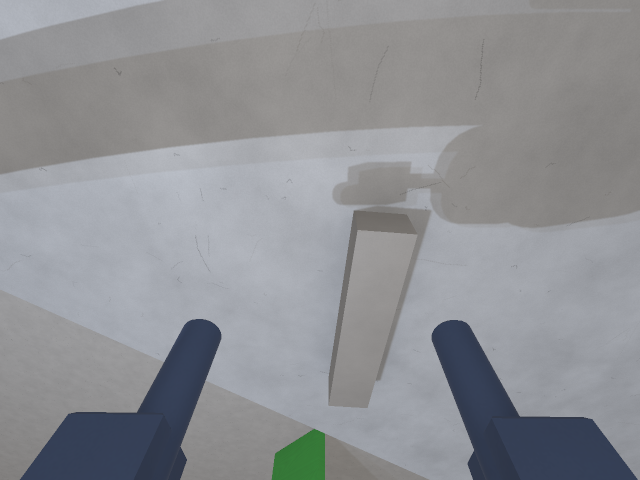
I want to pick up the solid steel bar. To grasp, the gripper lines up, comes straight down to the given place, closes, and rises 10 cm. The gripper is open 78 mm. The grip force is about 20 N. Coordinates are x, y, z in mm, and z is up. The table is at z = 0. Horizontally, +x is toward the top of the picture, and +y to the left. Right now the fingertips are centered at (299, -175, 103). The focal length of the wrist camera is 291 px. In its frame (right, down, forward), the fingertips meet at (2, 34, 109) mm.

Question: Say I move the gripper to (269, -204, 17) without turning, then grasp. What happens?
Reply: It swings in the fingers, since they grip too far from its center of mass.
